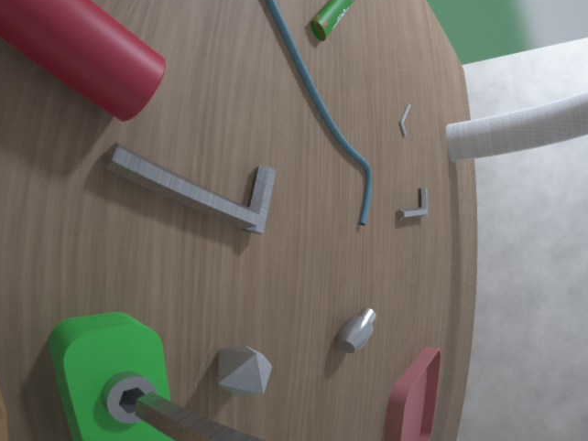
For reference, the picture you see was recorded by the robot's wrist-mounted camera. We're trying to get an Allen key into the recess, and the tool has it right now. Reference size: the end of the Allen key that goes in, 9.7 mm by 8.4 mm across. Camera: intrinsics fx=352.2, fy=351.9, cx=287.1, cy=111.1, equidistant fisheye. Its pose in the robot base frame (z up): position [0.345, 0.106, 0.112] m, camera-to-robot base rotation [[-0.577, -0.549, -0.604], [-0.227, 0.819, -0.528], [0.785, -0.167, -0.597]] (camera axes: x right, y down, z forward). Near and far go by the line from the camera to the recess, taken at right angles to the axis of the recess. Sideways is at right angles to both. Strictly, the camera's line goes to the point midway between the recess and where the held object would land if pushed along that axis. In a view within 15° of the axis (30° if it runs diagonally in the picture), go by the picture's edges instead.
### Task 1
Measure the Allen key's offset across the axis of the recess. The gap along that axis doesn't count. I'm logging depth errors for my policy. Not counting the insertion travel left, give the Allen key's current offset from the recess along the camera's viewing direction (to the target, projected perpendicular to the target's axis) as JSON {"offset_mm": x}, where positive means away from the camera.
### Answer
{"offset_mm": -7.1}
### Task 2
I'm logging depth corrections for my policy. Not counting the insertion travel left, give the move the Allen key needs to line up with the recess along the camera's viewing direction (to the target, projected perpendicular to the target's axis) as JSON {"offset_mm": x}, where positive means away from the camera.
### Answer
{"offset_mm": 7.1}
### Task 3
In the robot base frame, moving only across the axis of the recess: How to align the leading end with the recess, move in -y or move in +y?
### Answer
+y
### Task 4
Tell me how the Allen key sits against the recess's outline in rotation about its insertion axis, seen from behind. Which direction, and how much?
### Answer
Counterclockwise, 9 degrees
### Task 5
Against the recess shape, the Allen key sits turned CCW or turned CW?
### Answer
CCW
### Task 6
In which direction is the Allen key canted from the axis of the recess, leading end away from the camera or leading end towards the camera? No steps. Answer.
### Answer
Away
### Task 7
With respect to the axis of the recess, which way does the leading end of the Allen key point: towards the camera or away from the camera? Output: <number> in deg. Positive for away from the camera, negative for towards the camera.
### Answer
8
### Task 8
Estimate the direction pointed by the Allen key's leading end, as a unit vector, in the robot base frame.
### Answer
[-0.06, 0.15, -0.99]
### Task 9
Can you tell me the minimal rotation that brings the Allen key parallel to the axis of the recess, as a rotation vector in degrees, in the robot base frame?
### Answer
[-9, -4, 0]
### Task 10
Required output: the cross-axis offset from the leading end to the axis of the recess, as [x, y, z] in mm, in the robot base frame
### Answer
[-5.1, 5.3, 0.0]
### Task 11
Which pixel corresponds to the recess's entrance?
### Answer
[133, 400]
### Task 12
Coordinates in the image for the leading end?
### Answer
[148, 407]
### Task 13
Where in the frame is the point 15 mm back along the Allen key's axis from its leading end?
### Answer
[181, 425]
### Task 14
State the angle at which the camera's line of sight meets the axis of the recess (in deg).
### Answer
40
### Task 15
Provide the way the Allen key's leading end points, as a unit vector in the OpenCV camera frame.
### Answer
[-0.77, 0.32, 0.55]
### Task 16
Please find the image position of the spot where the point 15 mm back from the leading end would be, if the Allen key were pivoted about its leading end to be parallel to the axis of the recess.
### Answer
[183, 433]
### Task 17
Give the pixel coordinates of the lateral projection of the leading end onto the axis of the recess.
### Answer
[160, 423]
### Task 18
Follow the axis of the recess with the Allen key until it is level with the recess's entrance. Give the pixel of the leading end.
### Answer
[122, 384]
